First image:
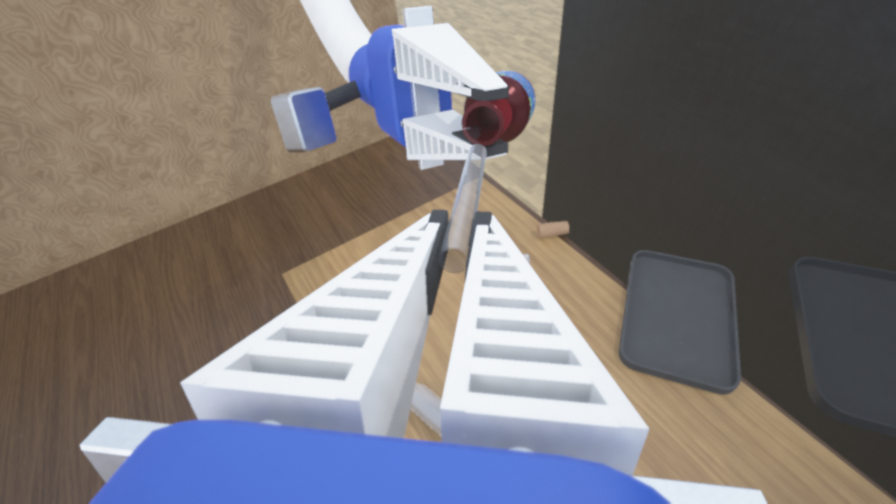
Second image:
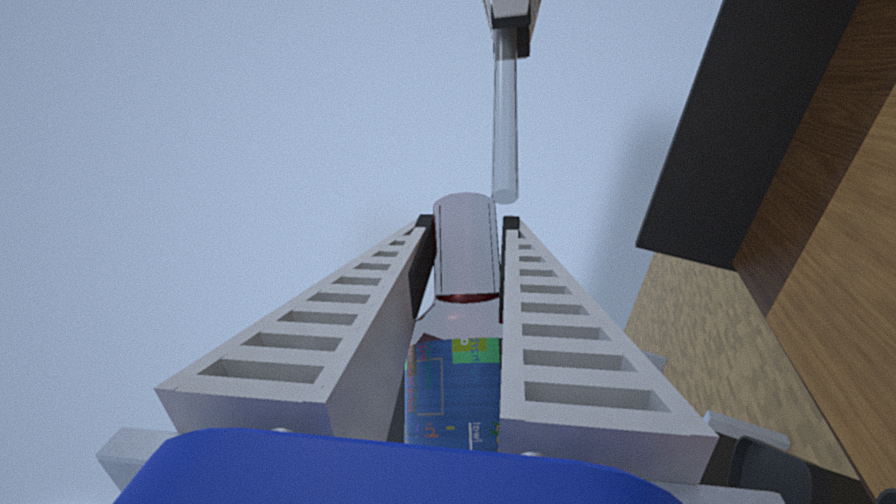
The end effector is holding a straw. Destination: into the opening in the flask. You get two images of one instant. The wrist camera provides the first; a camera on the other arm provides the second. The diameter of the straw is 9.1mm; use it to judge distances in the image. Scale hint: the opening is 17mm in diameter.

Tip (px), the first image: [477, 153]
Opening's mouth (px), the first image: [482, 124]
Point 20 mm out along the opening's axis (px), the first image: [474, 132]
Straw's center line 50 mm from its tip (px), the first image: [469, 191]
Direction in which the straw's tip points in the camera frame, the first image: [0.13, -0.51, 0.85]
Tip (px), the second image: [504, 197]
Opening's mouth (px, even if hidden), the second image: [464, 206]
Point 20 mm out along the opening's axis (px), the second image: [461, 155]
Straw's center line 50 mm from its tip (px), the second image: [505, 88]
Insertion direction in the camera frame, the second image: [0.03, 0.94, -0.35]
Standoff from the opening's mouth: 1.2 mm
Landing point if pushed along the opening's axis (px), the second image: [505, 200]
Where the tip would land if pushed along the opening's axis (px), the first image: [478, 152]
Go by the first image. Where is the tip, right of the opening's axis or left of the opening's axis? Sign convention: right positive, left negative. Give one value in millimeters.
-1.7
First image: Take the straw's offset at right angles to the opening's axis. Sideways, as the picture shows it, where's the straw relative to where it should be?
Too far left
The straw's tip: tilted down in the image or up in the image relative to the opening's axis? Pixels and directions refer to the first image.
Up
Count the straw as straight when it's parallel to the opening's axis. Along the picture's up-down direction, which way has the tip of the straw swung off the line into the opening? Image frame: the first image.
Upward
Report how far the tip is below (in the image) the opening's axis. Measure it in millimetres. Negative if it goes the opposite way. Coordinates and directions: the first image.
13.8
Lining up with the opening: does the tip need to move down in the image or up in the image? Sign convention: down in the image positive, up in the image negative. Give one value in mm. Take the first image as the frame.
-13.8
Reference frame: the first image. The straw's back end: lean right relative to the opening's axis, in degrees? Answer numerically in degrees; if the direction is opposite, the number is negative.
7.3
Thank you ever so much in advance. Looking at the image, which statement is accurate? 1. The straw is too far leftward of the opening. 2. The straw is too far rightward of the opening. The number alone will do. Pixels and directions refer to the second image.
2
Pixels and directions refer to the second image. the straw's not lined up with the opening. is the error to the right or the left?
to the right
